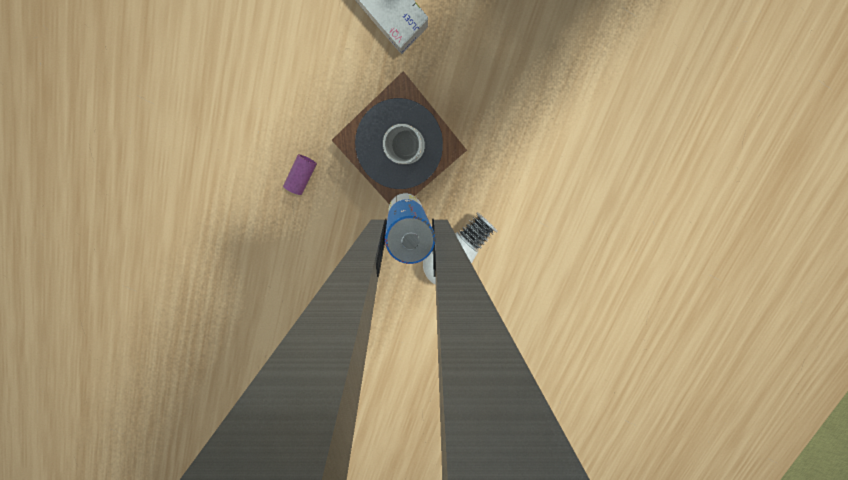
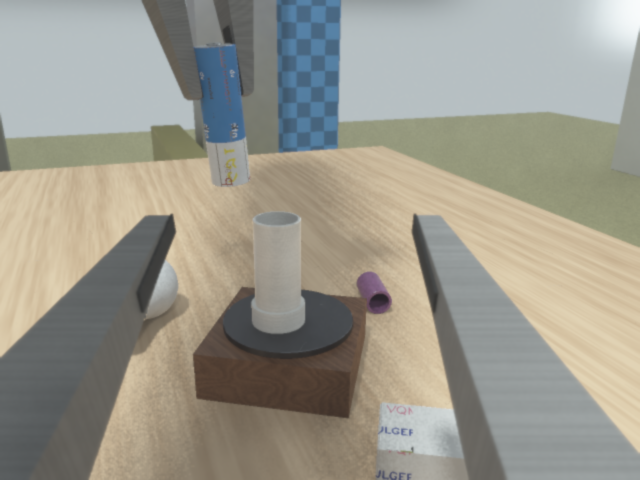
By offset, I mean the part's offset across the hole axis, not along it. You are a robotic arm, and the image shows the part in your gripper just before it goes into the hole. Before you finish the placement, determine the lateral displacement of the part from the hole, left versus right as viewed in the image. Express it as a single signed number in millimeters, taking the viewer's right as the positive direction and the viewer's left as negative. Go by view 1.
+2 mm
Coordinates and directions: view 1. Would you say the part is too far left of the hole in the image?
No
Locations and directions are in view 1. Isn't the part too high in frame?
No
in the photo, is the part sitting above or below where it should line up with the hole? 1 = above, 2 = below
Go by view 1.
2
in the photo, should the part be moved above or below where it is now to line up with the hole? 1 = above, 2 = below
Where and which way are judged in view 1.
1
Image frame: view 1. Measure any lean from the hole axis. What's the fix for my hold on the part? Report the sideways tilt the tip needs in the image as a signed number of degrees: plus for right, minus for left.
5°
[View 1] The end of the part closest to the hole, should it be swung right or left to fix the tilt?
It should be swung right.
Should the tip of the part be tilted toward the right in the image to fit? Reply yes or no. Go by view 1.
yes
